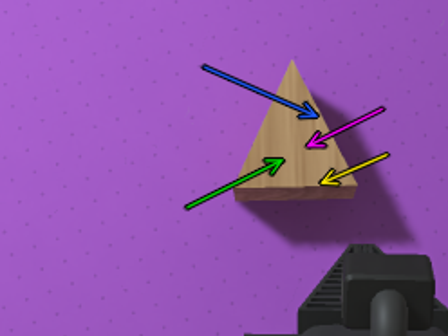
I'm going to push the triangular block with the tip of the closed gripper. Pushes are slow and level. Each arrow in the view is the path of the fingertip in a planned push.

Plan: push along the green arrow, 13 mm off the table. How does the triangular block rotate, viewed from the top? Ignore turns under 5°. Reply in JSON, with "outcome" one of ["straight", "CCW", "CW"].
{"outcome": "CCW"}
